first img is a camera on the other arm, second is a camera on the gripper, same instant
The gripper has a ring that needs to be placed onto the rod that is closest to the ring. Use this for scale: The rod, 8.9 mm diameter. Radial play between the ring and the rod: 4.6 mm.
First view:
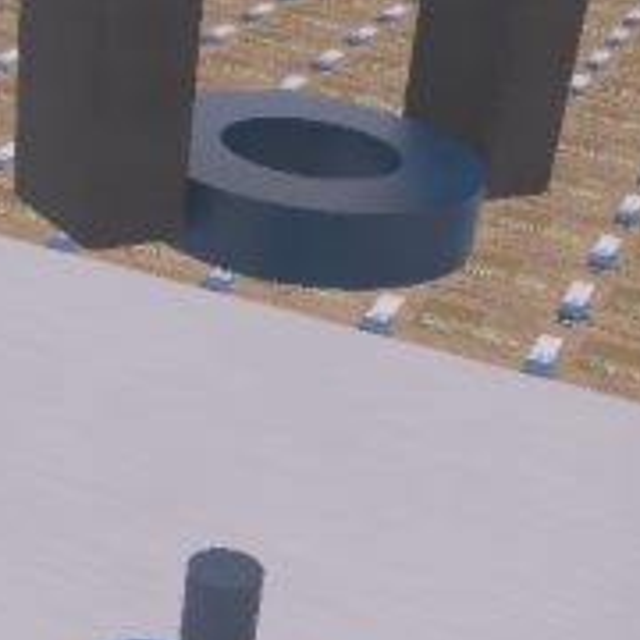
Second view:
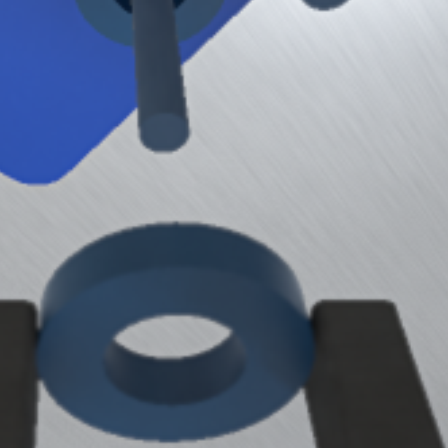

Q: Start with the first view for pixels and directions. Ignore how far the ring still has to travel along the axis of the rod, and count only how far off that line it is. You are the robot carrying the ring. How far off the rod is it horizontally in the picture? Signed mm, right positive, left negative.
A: +3.4 mm
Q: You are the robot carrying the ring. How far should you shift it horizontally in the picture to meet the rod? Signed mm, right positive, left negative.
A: -3.4 mm
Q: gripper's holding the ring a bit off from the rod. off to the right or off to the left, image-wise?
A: to the right
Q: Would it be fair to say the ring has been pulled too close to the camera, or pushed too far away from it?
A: pulled
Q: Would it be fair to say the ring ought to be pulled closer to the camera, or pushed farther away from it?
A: pushed
